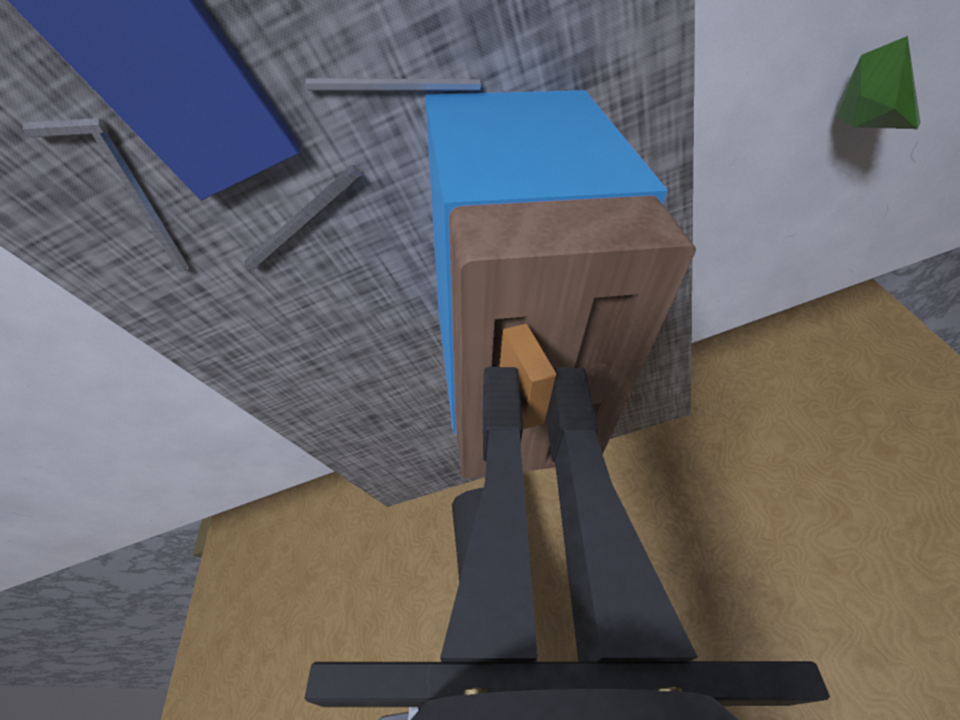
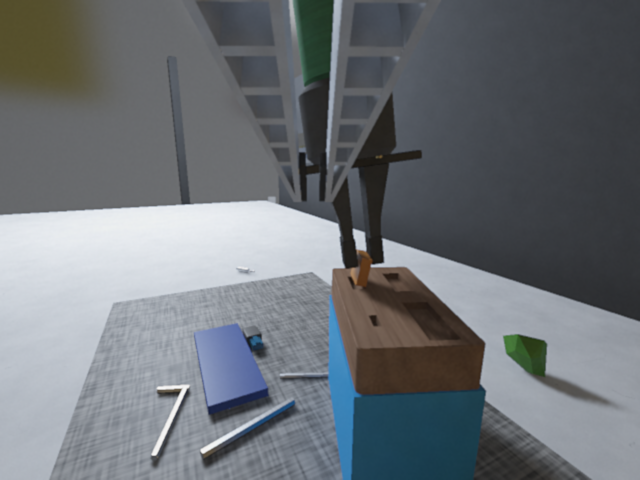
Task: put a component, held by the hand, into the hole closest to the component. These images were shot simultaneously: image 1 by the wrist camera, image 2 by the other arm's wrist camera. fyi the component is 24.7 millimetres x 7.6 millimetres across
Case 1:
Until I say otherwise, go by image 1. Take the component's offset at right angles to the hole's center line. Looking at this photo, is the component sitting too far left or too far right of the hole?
It's sitting too far right.

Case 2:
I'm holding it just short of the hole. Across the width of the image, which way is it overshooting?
To the right.

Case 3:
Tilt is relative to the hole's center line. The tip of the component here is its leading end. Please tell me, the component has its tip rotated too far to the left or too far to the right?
Too far to the left.

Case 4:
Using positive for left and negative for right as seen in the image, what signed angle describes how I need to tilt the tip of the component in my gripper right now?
-11°

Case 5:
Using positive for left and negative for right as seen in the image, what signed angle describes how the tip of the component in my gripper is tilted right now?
11°

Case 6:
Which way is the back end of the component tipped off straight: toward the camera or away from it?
The back end is tipped away from the camera.

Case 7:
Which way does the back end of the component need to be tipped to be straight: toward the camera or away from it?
The back end needs to be tipped toward the camera.

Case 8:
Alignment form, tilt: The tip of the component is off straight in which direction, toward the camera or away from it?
The tip is off straight by 3° toward the camera.
